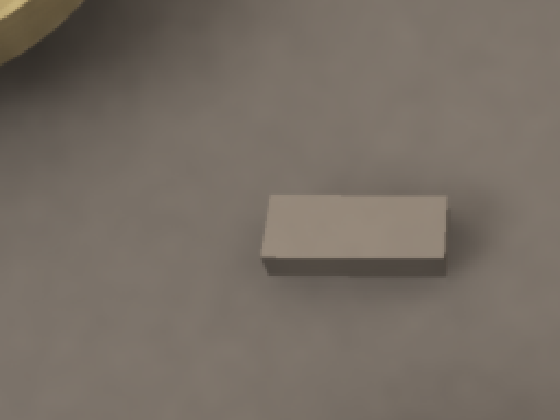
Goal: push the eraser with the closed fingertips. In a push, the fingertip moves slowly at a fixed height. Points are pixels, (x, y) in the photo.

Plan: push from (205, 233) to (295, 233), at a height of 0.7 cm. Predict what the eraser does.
It slides along with almost no turn.

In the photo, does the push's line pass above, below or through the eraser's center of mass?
Through it

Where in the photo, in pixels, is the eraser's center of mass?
(358, 235)

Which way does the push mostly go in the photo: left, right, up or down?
right
